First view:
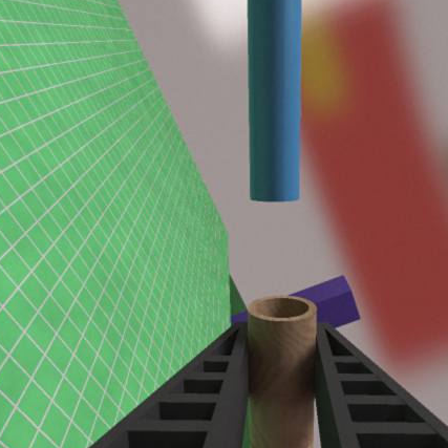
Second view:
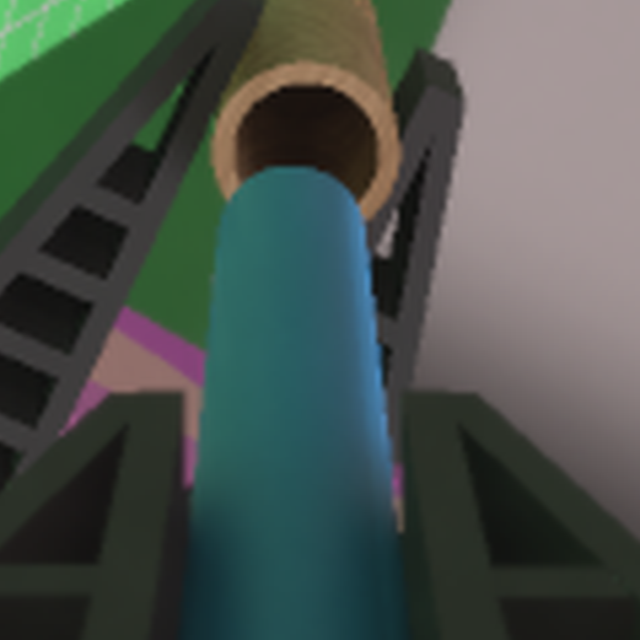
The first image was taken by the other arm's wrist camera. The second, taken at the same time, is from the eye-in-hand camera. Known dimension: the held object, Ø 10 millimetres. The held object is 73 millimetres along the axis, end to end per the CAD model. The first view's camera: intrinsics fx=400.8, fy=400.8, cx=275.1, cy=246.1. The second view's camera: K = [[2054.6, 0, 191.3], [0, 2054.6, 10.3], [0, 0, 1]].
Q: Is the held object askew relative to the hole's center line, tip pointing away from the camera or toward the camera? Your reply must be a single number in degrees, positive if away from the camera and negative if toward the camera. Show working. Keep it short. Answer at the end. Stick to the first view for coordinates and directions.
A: If it were straight, the held object would be seen about 84° from end-on
It's seen about 84° from end-on
Its rear end leans 84 - 84 = 0°
Answer: 0
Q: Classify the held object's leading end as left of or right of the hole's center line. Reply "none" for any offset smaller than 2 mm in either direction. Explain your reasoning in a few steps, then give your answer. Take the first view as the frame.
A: Tip at (274, 199), hole at (281, 307)
Gap along the axis ≈ 23.0 mm
Pushed straight in, it lands at (274, 306)
Its miss has a component of 7.2 px left
Scale that way ≈ 4.66 px/mm
Offset = 7.2 / 4.66 = 1.5 mm
Answer: none
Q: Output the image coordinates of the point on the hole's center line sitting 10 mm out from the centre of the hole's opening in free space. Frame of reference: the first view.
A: (282, 262)
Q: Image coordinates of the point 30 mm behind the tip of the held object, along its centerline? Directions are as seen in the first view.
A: (274, 37)
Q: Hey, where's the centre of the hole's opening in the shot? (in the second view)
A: (306, 153)
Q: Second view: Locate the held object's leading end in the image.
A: (291, 236)
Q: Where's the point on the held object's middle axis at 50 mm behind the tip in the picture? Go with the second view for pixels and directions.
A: (294, 607)
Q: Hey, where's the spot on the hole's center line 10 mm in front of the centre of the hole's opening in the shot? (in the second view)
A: (307, 192)
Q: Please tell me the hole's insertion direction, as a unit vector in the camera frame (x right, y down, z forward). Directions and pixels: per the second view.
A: [0.05, -0.22, 0.97]
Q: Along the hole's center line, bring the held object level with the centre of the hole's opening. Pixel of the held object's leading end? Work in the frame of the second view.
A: (290, 140)
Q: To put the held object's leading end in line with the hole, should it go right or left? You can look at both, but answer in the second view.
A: Right
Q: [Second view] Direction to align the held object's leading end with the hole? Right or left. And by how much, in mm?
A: Right, 1.2 mm
